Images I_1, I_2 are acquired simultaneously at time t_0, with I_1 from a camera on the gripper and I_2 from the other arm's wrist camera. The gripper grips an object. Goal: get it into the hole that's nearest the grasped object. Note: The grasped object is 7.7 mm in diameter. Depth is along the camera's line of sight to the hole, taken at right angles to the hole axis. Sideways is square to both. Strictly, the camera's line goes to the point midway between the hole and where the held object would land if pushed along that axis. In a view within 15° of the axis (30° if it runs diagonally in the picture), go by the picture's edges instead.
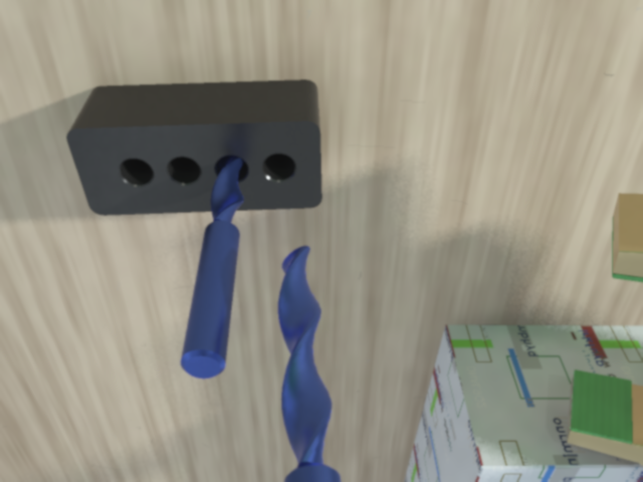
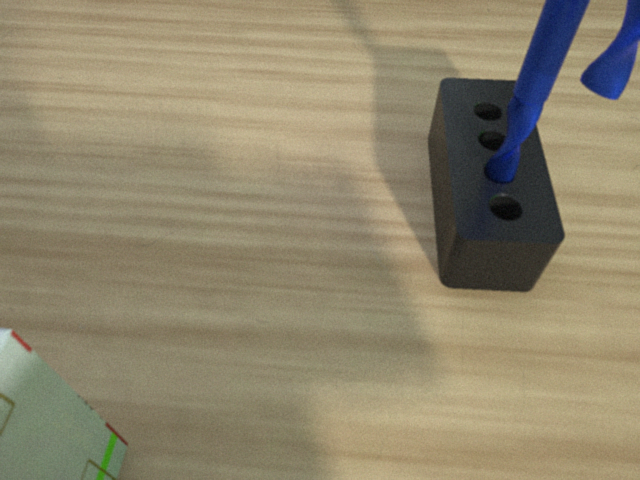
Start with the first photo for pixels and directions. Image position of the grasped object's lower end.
[295, 258]
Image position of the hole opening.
[279, 167]
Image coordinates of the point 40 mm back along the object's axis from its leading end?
[309, 443]
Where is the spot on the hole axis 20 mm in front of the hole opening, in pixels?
[277, 217]
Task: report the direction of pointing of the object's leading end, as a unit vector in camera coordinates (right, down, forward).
[-0.09, -0.64, 0.76]
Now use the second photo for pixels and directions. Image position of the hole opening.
[506, 207]
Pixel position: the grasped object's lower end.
[599, 88]
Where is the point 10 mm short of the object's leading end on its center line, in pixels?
[625, 41]
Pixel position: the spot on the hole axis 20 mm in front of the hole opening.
[532, 148]
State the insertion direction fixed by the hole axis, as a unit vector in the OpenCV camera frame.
[-0.01, 0.59, 0.81]
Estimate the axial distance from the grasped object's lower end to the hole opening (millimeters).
39.5 mm
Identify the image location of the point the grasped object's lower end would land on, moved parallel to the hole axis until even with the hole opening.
[529, 222]
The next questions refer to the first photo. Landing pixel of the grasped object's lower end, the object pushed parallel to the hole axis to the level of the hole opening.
[295, 150]
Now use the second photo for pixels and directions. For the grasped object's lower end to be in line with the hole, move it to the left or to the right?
left
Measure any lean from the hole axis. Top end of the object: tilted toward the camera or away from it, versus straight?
Toward
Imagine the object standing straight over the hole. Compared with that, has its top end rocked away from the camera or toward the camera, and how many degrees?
Toward the camera, 2 degrees.
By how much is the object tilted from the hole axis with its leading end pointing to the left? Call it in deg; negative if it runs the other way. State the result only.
1
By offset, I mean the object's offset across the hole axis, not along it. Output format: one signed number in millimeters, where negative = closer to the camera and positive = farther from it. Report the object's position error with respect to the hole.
-1.6
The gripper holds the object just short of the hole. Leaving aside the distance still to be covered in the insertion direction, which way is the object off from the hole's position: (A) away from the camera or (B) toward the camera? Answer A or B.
B
